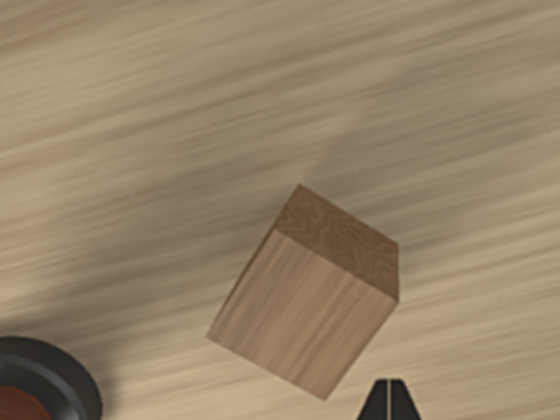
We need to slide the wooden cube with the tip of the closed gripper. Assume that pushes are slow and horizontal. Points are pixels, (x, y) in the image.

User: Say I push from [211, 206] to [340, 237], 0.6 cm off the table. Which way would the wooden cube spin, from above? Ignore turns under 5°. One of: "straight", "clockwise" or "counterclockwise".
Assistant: clockwise

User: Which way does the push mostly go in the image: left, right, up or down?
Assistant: right
